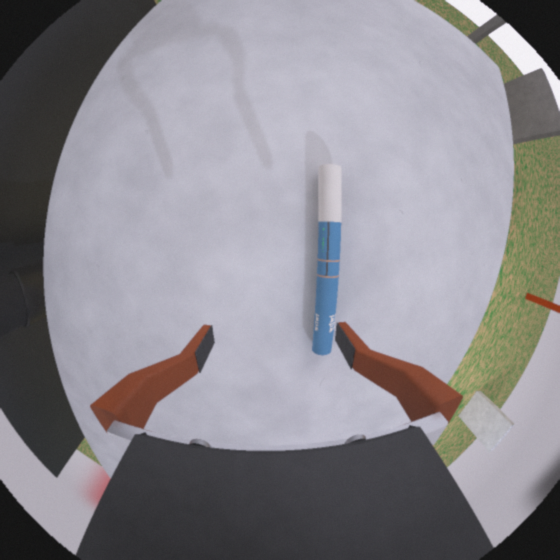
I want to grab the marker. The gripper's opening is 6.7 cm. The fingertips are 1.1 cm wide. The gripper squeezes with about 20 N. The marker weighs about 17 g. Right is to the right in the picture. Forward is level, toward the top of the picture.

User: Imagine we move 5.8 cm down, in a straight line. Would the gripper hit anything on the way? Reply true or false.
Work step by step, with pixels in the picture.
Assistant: Path of the gripper's tip: [274, 334] to [273, 300]
Height above the table: 5.3 cm to -0.5 cm
After 3.7 cm, a finger hits the marker at [328, 313].
Answer: true

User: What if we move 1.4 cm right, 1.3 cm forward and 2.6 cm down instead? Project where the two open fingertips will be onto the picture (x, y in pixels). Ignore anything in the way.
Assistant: [243, 297] and [346, 294]

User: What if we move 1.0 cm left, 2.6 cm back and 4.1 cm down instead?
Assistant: [218, 339] and [305, 338]

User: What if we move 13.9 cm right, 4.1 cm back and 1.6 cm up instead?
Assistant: [430, 384] and [483, 364]

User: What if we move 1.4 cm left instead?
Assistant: [190, 332] and [310, 332]
